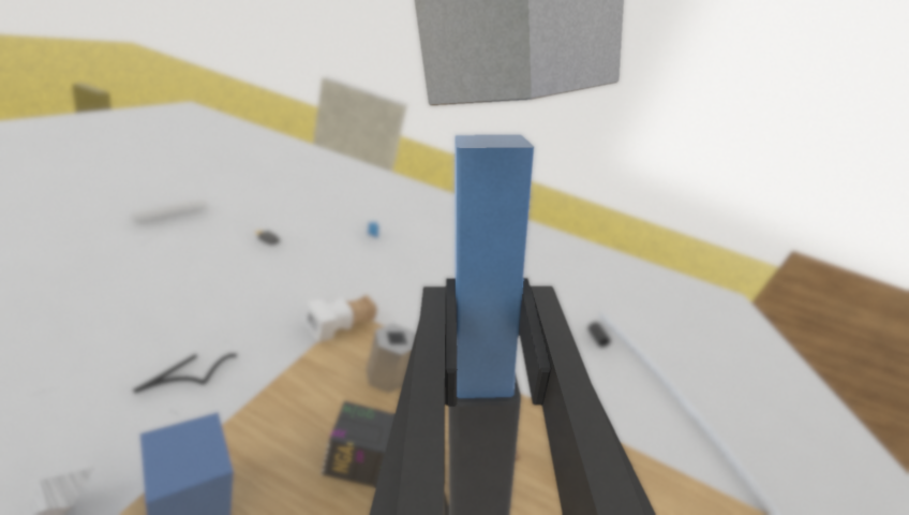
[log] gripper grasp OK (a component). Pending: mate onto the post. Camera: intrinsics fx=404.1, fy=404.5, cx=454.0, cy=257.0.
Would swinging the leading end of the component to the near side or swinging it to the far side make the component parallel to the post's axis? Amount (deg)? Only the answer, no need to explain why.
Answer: near side, 1°
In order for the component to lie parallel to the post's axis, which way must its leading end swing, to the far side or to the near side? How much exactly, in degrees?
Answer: near side, 1°
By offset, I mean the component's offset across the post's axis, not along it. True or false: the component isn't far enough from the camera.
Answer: True
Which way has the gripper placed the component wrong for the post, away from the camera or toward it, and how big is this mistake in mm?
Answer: Toward the camera, 3 mm.
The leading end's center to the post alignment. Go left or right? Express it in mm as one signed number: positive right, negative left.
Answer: -4
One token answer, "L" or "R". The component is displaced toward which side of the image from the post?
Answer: R
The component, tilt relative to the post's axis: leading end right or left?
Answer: right
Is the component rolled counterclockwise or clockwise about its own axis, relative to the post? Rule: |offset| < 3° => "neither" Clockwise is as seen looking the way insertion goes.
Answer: neither
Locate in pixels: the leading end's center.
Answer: (515, 90)
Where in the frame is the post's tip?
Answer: (491, 140)
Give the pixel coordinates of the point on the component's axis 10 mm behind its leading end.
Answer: (512, 17)
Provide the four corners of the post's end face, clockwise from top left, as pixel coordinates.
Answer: (454, 134), (521, 134), (535, 147), (456, 148)
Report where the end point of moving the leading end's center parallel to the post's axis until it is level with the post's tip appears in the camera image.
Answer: (512, 143)
